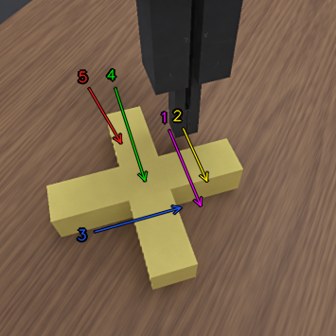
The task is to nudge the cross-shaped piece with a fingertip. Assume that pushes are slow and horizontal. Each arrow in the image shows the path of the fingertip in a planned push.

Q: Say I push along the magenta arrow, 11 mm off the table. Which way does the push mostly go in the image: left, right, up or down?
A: down

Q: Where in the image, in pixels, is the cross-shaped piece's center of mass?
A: [145, 186]

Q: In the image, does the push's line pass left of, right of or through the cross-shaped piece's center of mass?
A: Right of it

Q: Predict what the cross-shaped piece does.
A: It slides, and turns clockwise by about 35° (seen from above).
